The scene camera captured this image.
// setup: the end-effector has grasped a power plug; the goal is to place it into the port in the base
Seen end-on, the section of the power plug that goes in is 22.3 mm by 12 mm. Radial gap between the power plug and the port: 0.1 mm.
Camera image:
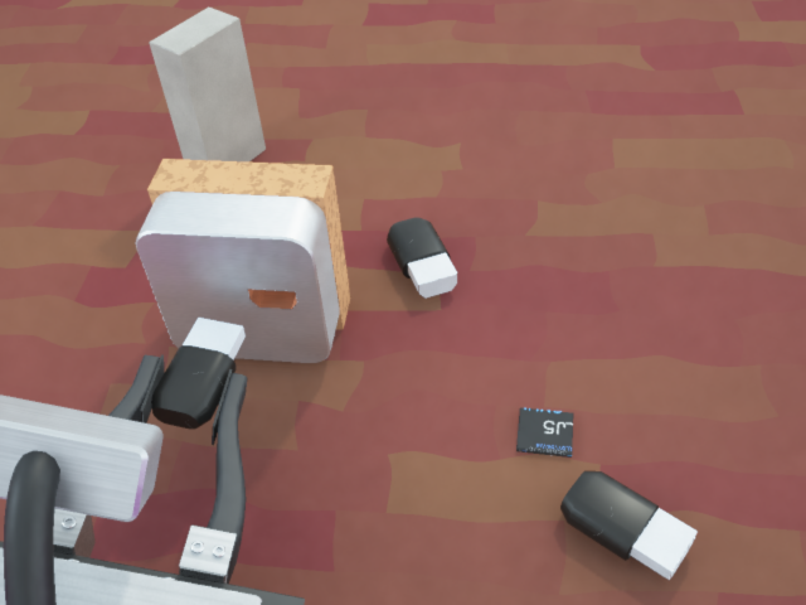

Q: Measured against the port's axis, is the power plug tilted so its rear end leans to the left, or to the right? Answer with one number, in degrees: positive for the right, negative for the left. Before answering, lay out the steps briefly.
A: Tip at [222, 330]
50 mm back along its center line: [177, 415]
If it were straight, that would be at [191, 417]
The difference has a component of 14.9 px to the left
At about 2.38 px/mm, that's 14.9 / 2.38 = 6.3 mm
Its rear end leans asin(6.3 / 50) = 7° that way, so its tip points to the right
Answer: -7
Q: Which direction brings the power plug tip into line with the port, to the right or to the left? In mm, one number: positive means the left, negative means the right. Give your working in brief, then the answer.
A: Tip at [222, 330], port at [273, 299]
Gap along the axis ≈ 14.5 mm
Pushed straight in, it lands at [230, 307]
Its miss has a component of 37.7 px to the left
Scale that way ≈ 2.13 px/mm
Offset = 37.7 / 2.13 = 17.7 mm
Answer: -17.7
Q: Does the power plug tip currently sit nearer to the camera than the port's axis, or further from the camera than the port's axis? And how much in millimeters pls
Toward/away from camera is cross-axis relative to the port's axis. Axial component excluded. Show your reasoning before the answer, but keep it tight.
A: Tip at [222, 330], port at [273, 299]
Gap along the axis ≈ 14.5 mm
Pushed straight in, it lands at [230, 307]
Its miss has a component of 20.5 px further from the camera
Scale that way ≈ 1.35 px/mm
Offset = 20.5 / 1.35 = 15.2 mm
Answer: Further, 15.2 mm
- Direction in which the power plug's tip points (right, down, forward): [0.25, -0.71, 0.66]
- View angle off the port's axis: 50°
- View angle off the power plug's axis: 55°
